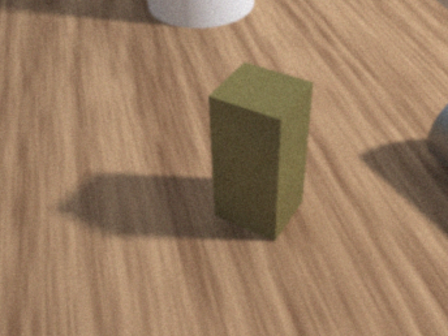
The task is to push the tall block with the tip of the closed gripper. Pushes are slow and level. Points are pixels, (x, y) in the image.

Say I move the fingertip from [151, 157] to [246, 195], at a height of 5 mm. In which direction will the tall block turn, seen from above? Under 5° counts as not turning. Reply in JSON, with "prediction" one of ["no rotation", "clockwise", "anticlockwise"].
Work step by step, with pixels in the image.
In the image, it goes mostly right.
The center of mass is at [260, 154]. Projected to the push's height, it's at [259, 200].
The push's line passes through the center of mass.
Pushing right, through the center of mass, slides it with almost no turn.
Answer: {"prediction": "no rotation"}
